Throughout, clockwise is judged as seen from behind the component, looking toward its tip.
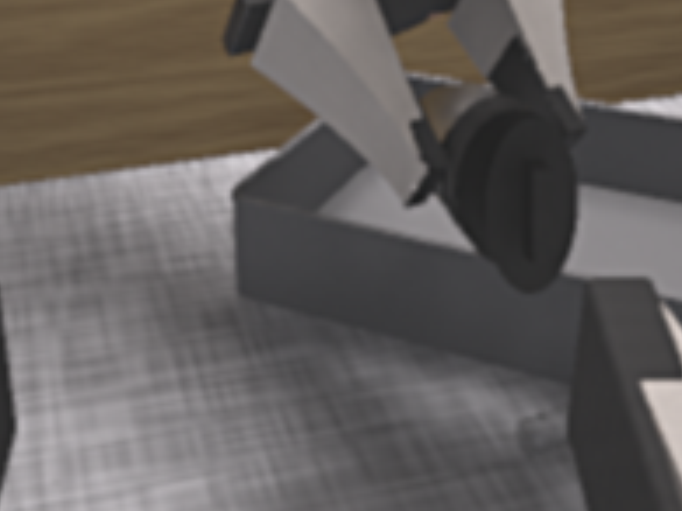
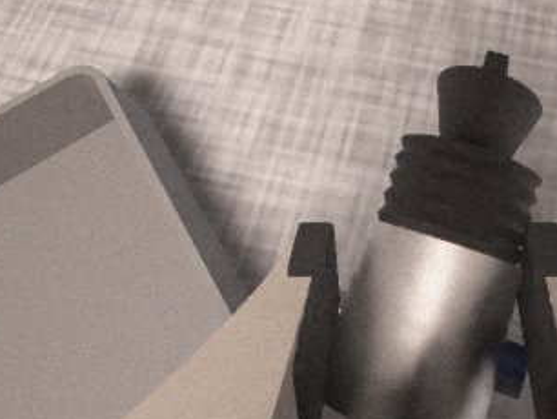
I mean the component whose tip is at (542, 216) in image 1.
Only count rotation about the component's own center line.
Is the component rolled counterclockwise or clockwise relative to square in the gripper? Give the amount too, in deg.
Counterclockwise, 5 degrees
